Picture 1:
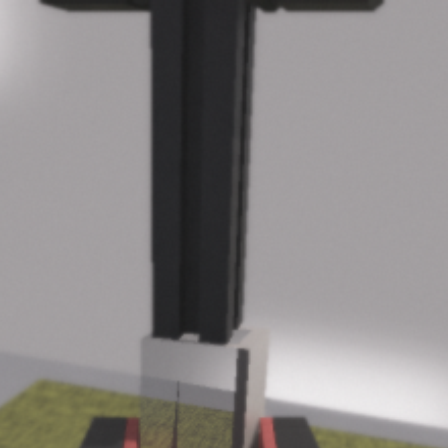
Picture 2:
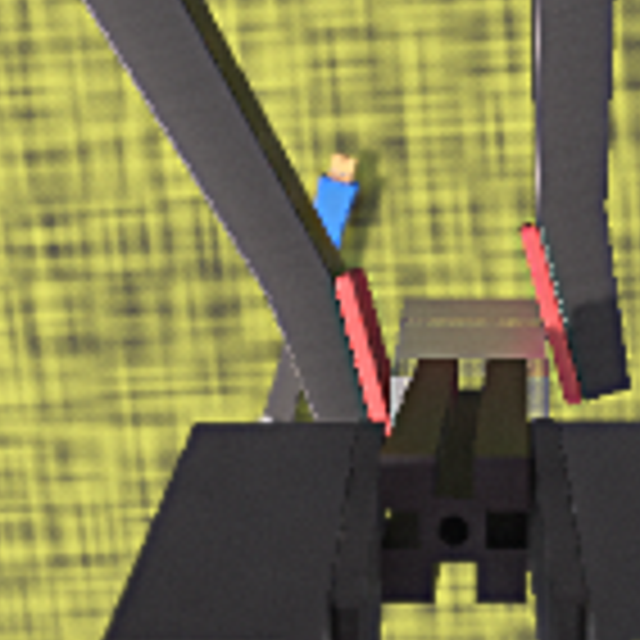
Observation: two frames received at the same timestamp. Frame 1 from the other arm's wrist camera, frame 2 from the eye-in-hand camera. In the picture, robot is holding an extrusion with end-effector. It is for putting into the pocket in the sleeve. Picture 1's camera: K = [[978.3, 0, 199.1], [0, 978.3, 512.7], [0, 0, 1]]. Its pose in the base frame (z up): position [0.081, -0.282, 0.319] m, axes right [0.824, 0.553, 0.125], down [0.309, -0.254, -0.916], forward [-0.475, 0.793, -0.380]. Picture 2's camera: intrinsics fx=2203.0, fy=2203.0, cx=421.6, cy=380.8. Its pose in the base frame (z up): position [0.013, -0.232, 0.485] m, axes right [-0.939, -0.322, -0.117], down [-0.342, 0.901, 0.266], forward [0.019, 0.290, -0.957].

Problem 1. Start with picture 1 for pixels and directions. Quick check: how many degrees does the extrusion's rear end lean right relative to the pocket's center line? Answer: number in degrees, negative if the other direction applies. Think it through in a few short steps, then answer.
Tip at [198, 329]
30 mm back along its center line: [203, 84]
If it were straight, that would be at [209, 83]
The difference has a component of 5.5 px left
At about 8.34 px/mm, that's 5.5 / 8.34 = 0.7 mm
Its rear end leans asin(0.7 / 30) = 1° that way, so its tip points right
=> -1

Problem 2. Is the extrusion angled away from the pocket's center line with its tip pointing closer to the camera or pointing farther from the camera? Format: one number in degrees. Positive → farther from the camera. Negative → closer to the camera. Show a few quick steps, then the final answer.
If it were straight, the extrusion would be seen about 79° from end-on
It's seen about 71° from end-on
Its rear end leans 79 - 71 = 8° closer to the camera, so its tip points farther from the camera
=> +8

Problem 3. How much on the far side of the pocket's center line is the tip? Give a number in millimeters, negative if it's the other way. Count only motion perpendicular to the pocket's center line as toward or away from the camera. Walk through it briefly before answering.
Picture 1: tip at [198, 329], pocket at [208, 333]
Picture 2: tip at [473, 412], pocket at [469, 453]
Let g be the gap along the axis, d the offset away from picture 1's camera, and s the offset to the right in picture 1
s ≈ -1.3 mm
In picture 1 it looks 0.5 mm out along the axis: 0.98 g + 0.2 d = 0.5
In picture 2 it looks -3.8 mm out along the axis: 0.29 g + 0.92 d + 0.27 s = -3.8
Solving: g = 1.4 mm, d = -4.2 mm
=> -4.2

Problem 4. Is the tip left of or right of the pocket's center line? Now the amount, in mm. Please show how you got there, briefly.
Tip at [198, 329], pocket at [208, 333]
Gap along the axis ≈ 1.3 mm
Pushed straight in, it lands at [198, 339]
Its miss has a component of 9.9 px left
Scale that way ≈ 7.37 px/mm
Offset = 9.9 / 7.37 = 1.3 mm
=> 1.3 mm left
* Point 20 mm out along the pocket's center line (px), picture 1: [215, 180]
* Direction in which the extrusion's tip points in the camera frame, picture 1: [-0.02, 0.87, 0.49]
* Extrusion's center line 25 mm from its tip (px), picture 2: [465, 456]
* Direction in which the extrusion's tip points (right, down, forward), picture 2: [0.05, -0.13, 0.99]
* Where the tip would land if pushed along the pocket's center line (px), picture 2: [473, 408]
